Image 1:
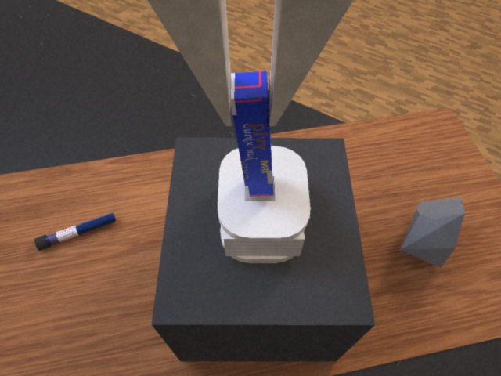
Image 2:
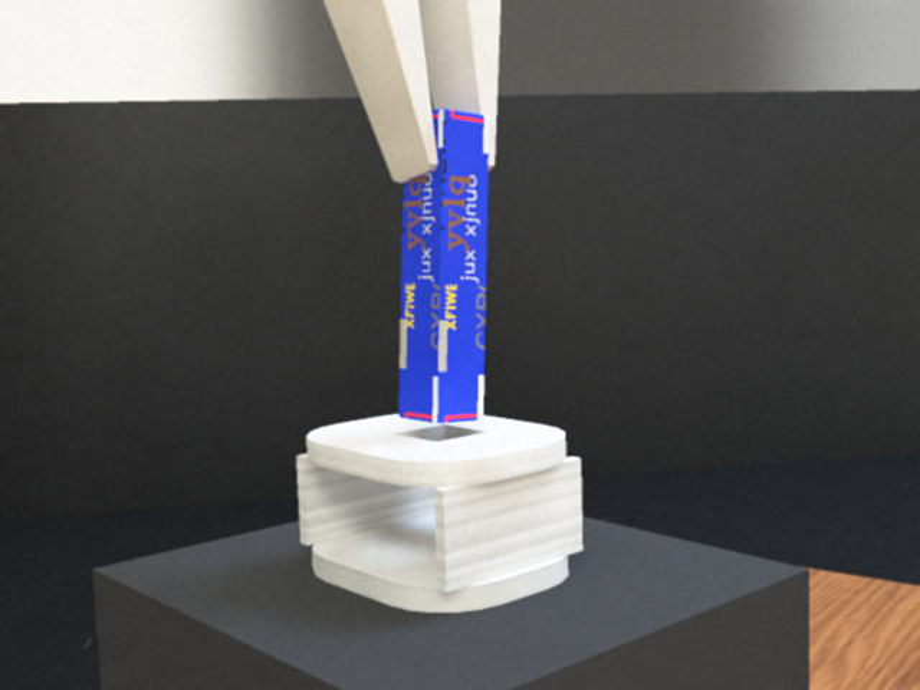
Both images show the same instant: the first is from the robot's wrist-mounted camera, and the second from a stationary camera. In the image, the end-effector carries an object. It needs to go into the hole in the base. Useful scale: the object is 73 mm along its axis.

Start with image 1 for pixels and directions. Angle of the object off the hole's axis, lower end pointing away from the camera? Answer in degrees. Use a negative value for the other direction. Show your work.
If it were straight, the object would be seen about 34° from end-on
It's seen about 33° from end-on
Its rear end leans 34 - 33 = 1° toward the camera, so its lower end points away from the camera
Answer: +1
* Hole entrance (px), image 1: [259, 188]
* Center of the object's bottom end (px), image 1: [259, 185]
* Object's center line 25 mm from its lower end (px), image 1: [256, 157]
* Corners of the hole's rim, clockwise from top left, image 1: [244, 175], [274, 176], [275, 201], [244, 201]
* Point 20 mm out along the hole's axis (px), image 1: [260, 166]
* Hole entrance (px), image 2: [441, 432]
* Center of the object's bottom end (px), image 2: [440, 419]
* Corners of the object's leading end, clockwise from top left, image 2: [398, 418], [444, 415], [482, 420], [437, 423]
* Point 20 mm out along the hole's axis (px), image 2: [438, 350]
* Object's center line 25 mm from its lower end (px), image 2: [442, 315]
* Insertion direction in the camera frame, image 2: [0.03, 0.99, 0.12]
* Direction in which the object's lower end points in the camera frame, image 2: [-0.02, 1.00, 0.04]
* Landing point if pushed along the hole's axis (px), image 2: [441, 432]
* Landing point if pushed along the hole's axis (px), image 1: [259, 188]
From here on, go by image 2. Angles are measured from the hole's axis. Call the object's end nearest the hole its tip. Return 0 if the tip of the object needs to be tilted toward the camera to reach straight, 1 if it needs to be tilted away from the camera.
1
